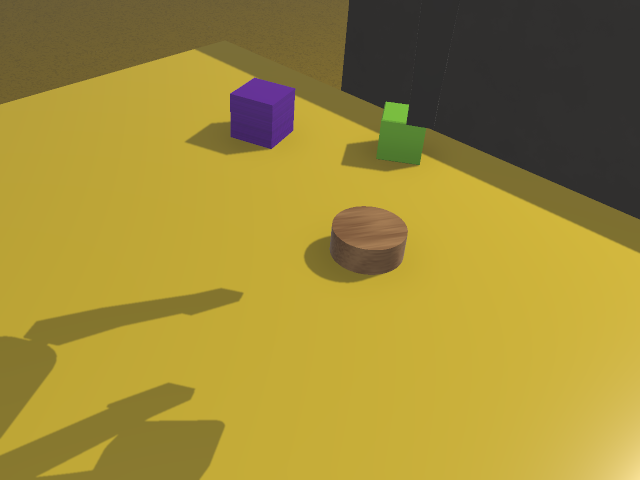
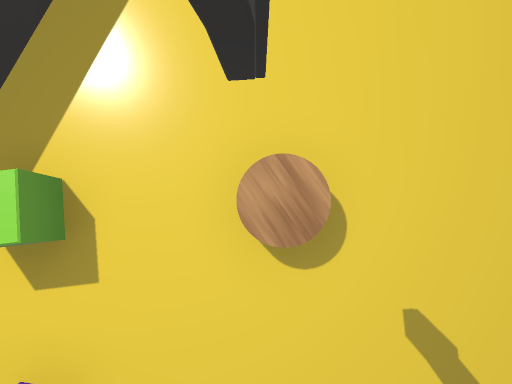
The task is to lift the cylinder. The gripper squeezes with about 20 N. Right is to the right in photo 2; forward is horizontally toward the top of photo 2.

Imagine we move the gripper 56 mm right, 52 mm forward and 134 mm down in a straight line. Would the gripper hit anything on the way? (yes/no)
no
